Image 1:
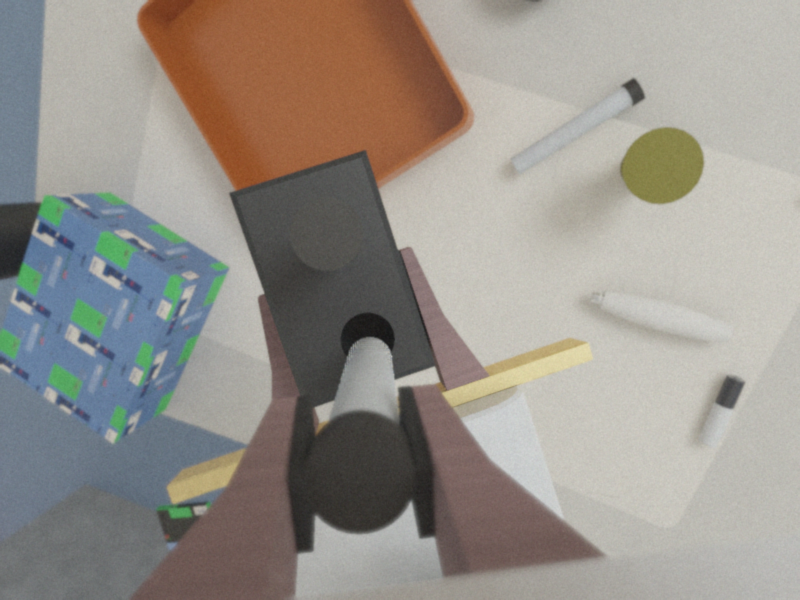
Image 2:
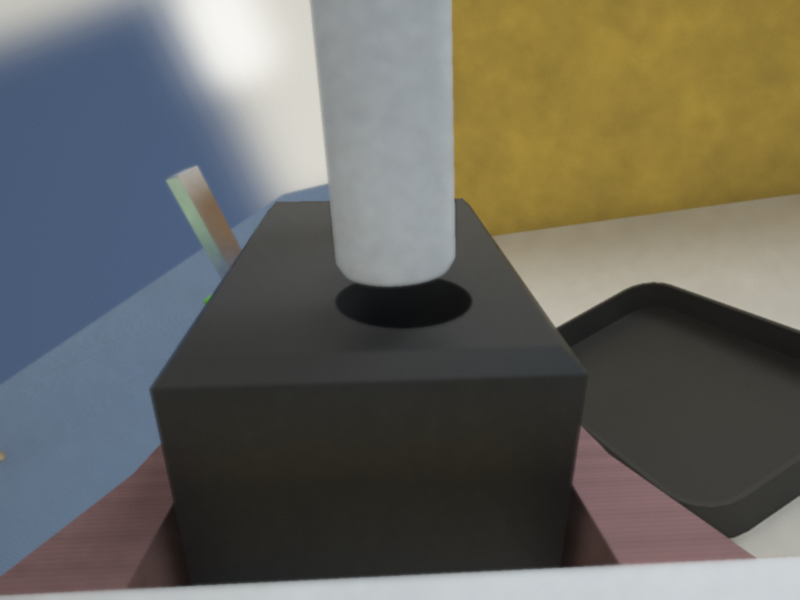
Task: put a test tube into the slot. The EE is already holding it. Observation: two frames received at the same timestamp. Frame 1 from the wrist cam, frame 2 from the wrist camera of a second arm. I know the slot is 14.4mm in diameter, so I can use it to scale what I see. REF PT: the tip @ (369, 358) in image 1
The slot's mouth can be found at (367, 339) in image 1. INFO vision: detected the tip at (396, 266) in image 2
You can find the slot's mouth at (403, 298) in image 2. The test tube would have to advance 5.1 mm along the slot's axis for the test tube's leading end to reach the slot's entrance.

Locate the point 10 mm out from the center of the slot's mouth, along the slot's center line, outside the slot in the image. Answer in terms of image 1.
(368, 345)

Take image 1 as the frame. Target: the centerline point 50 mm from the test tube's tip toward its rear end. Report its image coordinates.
(365, 414)

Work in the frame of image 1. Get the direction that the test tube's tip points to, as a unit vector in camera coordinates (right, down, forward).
[-0.04, -0.08, 1.00]

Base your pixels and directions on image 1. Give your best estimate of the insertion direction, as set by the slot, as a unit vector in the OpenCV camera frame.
[-0.08, -0.08, 0.99]

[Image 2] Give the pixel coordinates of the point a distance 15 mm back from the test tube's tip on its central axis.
(386, 99)

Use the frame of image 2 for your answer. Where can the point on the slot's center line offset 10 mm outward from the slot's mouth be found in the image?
(403, 205)

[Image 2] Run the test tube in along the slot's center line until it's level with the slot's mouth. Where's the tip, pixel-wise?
(396, 314)

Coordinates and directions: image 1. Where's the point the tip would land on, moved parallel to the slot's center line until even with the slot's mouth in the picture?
(369, 354)

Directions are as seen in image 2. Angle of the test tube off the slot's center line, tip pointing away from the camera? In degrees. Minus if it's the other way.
-1

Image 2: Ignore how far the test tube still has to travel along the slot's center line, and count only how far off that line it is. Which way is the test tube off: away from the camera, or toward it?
toward

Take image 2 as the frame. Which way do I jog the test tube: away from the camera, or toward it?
away
